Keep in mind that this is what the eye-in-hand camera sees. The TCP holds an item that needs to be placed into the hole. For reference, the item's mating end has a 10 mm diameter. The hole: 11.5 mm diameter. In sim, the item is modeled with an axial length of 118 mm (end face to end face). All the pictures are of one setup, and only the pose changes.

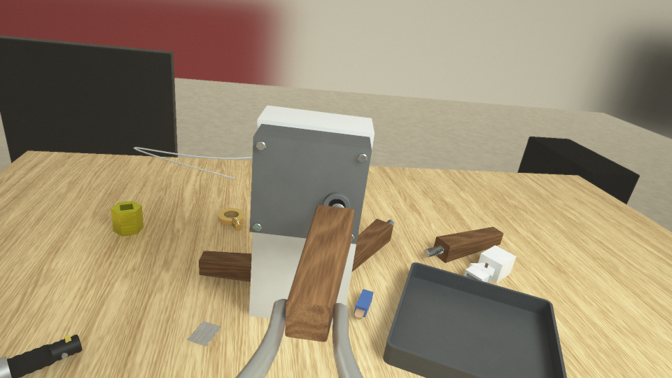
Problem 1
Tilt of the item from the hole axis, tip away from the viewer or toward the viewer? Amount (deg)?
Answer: away, 5°
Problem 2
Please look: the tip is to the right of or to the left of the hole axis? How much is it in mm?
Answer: right, 1.0 mm

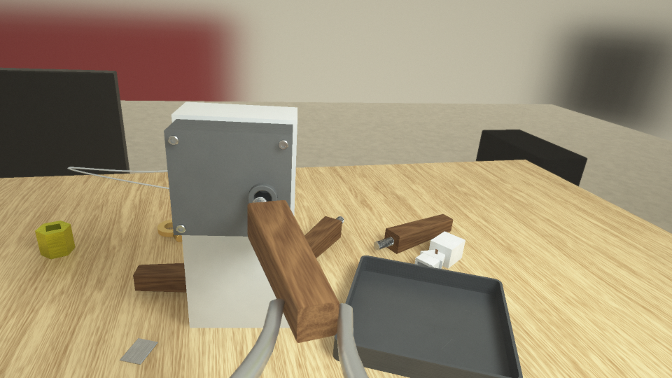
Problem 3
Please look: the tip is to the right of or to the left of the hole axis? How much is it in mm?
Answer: left, 1.3 mm

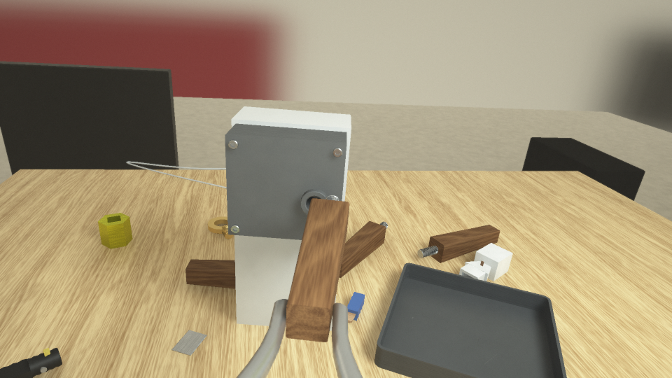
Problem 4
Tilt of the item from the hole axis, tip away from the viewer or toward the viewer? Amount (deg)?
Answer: 0°
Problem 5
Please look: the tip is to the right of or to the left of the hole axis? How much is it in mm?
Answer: right, 11.5 mm

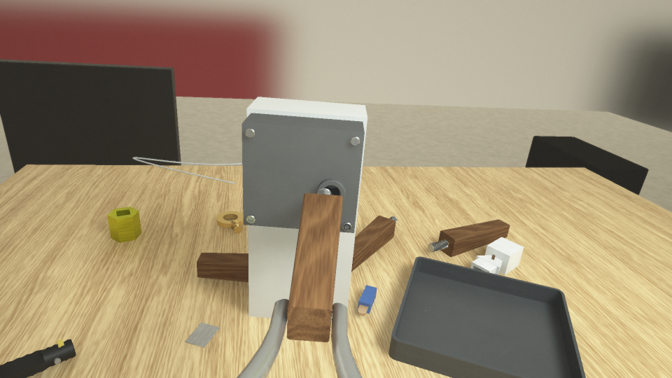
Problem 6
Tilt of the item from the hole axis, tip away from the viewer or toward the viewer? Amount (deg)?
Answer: toward, 2°
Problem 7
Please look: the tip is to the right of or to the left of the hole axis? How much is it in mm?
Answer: left, 4.4 mm

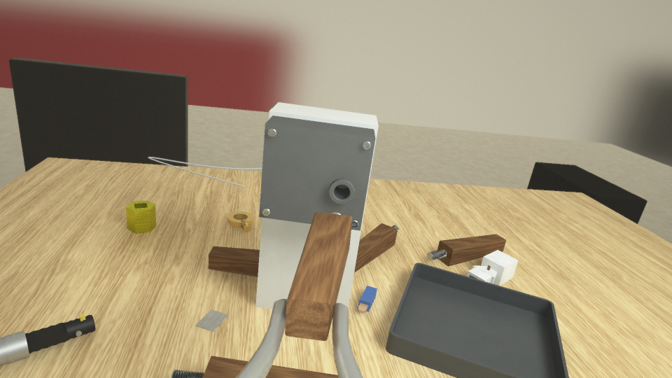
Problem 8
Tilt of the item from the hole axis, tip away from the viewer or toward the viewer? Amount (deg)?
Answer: away, 5°
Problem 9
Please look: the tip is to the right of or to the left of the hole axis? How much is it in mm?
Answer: left, 2.4 mm

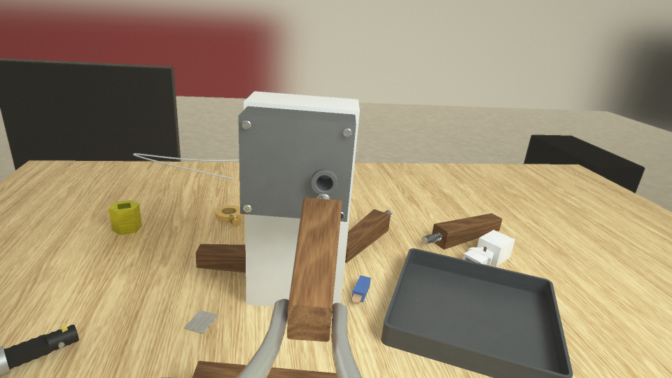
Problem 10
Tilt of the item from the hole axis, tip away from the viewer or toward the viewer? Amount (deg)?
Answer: 0°
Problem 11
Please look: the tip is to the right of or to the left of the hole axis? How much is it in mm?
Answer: right, 0.6 mm

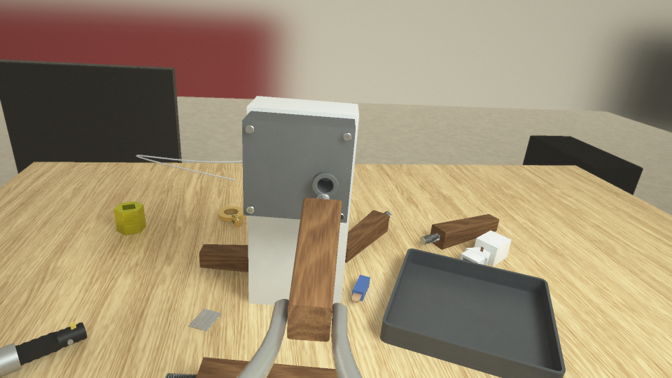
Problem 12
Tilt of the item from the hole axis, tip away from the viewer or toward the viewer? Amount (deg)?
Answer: 0°
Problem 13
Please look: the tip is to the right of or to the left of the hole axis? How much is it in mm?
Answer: 0.0 mm
